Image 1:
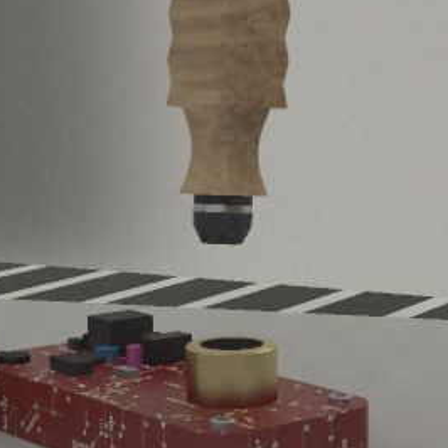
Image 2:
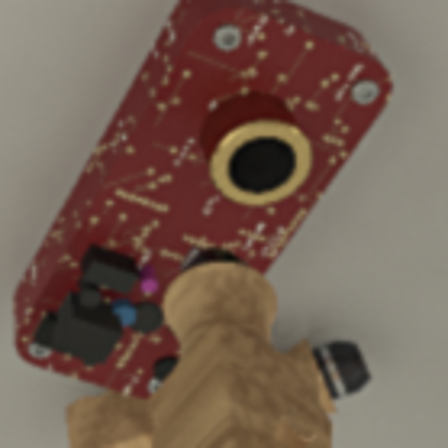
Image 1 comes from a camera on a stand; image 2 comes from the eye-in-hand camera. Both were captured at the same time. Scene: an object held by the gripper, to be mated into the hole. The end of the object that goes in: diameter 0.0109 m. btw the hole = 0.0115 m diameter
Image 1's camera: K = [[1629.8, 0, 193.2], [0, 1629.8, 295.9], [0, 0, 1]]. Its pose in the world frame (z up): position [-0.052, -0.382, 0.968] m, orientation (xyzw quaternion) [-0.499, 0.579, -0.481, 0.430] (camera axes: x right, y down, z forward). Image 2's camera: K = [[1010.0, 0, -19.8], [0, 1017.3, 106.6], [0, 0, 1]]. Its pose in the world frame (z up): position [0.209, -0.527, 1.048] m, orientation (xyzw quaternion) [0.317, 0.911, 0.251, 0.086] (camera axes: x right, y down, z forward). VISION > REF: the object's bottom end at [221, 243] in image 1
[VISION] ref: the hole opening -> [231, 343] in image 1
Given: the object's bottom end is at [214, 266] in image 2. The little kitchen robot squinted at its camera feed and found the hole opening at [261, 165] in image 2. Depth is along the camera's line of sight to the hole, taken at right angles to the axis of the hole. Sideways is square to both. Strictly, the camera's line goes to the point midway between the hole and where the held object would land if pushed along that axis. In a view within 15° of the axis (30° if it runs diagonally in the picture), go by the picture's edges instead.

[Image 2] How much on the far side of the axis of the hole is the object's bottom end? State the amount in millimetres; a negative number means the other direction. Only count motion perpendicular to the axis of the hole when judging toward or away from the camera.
+3

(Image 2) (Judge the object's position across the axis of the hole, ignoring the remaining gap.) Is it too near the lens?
No
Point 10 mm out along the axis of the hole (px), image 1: [230, 288]
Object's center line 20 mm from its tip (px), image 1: [225, 134]
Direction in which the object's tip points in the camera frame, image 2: [0.10, -0.51, 0.85]
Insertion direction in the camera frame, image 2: [0.00, -0.51, 0.86]
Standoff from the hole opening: 16 mm
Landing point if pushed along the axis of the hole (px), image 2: [194, 203]
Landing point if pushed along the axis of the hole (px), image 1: [223, 330]
